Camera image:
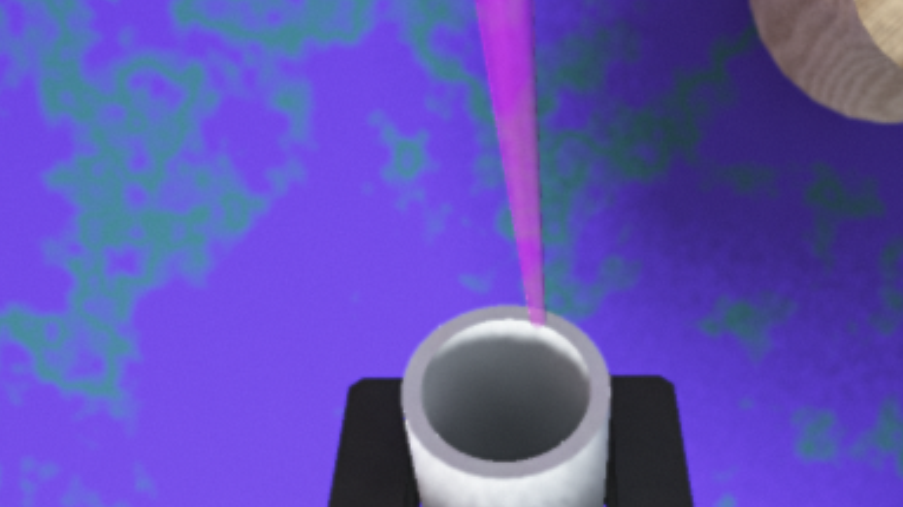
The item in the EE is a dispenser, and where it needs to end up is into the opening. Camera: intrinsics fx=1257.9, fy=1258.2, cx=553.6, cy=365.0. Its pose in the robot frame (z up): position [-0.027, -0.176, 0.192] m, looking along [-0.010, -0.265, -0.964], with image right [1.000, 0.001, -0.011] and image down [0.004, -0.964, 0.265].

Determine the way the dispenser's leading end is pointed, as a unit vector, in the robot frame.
[0.07, -0.89, -0.46]
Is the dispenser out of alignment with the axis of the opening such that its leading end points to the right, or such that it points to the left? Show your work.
Leading end at (538, 323)
20 mm back along its center line: (514, 92)
If it were straight, that would be at (532, 134)
The difference has a component of 16.3 px to the left
At about 15.57 px/mm, that's 16.3 / 15.57 = 1.0 mm
Its back end leans asin(1.0 / 20) = 3° that way, so its leading end points to the right
Answer: Right
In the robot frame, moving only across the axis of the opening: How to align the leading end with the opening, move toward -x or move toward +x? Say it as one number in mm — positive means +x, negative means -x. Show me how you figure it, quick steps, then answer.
Move to the right ≈ -2.7 mm, along [1.00, 0.04, -0.05]
Move away from the viewer ≈ -4.2 mm, along [-0.06, 0.64, -0.76]
x: -2.7 × 1.0 + -4.2 × -0.06 = -2.4 mm
Answer: -2.4
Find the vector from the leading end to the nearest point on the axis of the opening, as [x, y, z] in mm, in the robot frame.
[-2.4, -2.8, 3.3]
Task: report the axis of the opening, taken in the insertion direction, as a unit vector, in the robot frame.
[0.00, -0.76, -0.64]
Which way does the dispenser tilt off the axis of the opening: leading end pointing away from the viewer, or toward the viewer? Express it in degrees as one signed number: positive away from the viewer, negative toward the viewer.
-13
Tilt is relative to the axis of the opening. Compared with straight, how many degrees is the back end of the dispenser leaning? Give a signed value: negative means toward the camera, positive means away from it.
+13°
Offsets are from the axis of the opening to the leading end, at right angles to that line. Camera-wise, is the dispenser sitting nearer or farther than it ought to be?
farther
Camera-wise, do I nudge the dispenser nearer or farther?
nearer
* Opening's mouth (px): (505, 388)
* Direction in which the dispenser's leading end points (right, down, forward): [0.07, 0.73, 0.68]
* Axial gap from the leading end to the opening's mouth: 2.4 mm
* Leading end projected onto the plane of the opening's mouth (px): (538, 342)
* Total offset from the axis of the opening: 5.0 mm
